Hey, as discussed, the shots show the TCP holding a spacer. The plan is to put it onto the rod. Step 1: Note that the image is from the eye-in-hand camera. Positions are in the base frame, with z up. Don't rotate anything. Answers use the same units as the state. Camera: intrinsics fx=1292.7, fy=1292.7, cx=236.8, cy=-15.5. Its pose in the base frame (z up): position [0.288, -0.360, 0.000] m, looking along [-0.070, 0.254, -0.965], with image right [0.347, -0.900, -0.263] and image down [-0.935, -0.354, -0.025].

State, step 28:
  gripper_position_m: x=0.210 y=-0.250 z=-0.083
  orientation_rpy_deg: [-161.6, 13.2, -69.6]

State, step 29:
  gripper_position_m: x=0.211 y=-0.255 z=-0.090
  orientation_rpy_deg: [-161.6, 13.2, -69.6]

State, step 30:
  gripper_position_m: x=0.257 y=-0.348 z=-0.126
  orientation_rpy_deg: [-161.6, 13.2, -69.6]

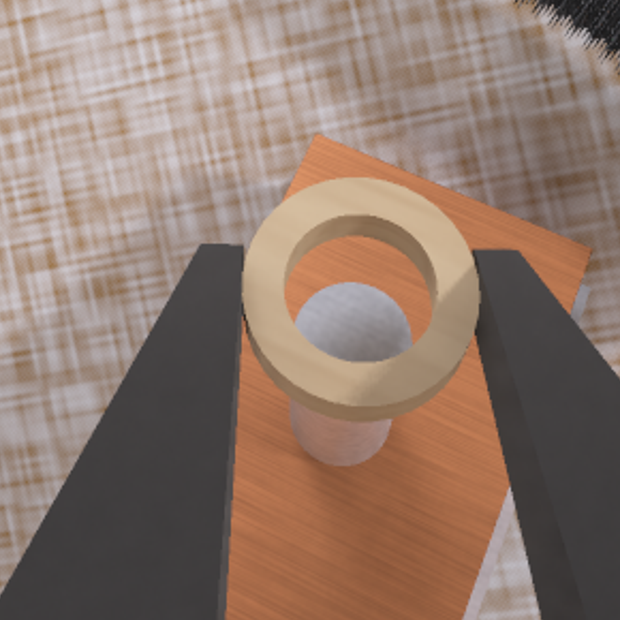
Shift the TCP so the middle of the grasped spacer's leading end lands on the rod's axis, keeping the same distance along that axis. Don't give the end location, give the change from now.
x=0.000 y=0.000 z=0.000
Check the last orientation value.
[-161.6, 13.2, -69.6]
